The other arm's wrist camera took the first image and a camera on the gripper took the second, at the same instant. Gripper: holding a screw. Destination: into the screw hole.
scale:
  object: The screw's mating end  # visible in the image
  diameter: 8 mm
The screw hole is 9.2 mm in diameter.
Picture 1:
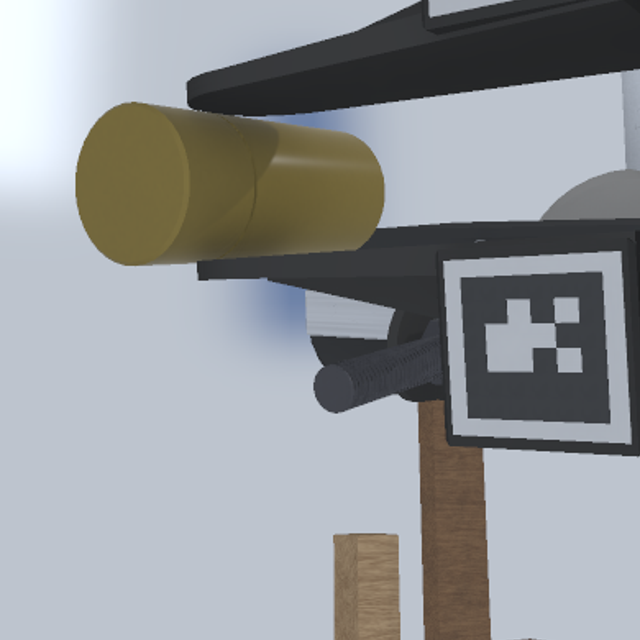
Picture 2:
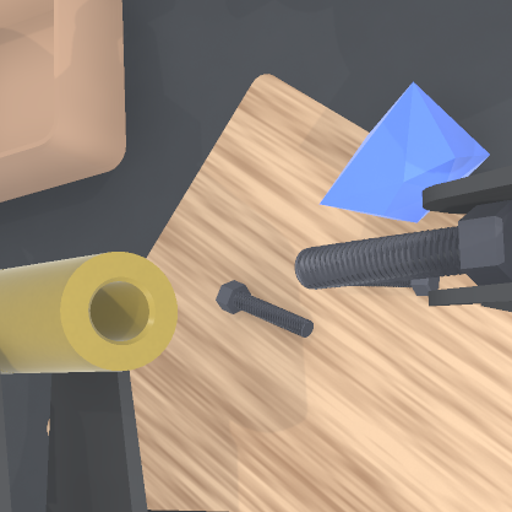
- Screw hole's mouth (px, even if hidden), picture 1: (331, 194)
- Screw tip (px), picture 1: (332, 389)
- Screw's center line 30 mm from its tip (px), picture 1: (424, 360)
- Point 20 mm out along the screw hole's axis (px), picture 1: (401, 197)
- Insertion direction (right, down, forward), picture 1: [-0.58, 0.04, -0.81]
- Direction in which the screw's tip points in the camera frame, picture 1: [-0.58, 0.08, -0.81]
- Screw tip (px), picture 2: (310, 268)
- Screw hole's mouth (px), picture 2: (123, 311)
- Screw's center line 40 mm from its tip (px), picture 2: (488, 246)
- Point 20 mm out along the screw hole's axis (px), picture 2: (208, 303)
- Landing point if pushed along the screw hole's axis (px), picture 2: (277, 272)
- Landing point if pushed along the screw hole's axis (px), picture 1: (299, 397)
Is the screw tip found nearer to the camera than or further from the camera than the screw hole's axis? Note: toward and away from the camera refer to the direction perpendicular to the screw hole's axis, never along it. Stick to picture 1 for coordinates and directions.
Further
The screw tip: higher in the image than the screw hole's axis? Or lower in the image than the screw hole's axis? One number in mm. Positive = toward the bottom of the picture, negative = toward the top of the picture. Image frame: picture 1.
29
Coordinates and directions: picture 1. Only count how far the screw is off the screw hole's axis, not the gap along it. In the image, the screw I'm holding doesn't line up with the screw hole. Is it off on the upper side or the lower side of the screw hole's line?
lower
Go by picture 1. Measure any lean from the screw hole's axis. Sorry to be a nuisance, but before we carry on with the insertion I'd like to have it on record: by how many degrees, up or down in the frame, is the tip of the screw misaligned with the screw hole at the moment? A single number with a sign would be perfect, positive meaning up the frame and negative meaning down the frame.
-2.2°
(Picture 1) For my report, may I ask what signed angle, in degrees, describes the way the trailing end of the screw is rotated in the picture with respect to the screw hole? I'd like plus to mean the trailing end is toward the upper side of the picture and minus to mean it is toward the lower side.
+2.2°
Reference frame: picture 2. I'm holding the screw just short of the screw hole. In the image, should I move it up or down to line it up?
down
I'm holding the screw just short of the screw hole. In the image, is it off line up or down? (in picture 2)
up
